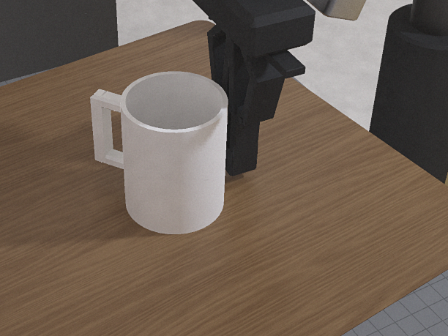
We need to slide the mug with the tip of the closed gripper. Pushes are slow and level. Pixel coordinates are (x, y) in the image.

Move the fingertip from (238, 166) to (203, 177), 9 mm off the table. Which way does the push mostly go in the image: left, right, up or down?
left

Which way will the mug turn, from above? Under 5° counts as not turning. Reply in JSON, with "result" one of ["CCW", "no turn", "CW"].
{"result": "no turn"}
